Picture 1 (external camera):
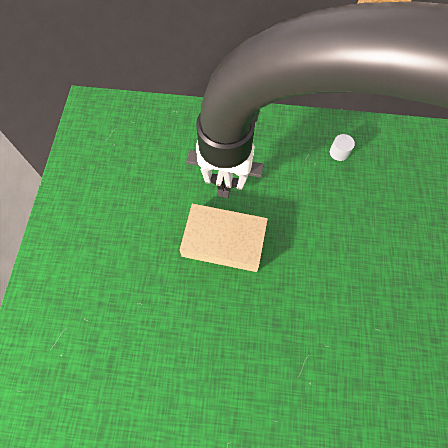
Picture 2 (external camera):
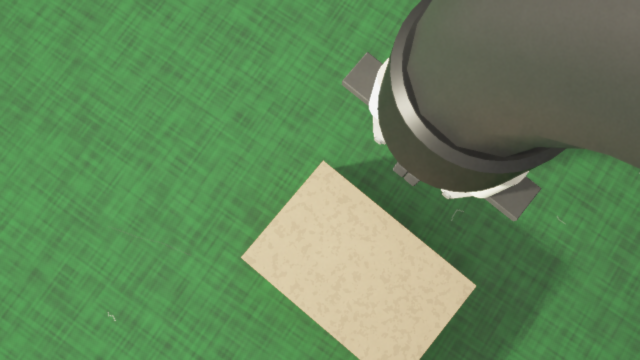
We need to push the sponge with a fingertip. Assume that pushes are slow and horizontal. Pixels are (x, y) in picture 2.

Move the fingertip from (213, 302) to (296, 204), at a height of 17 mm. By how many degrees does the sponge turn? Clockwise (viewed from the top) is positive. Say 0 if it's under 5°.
32
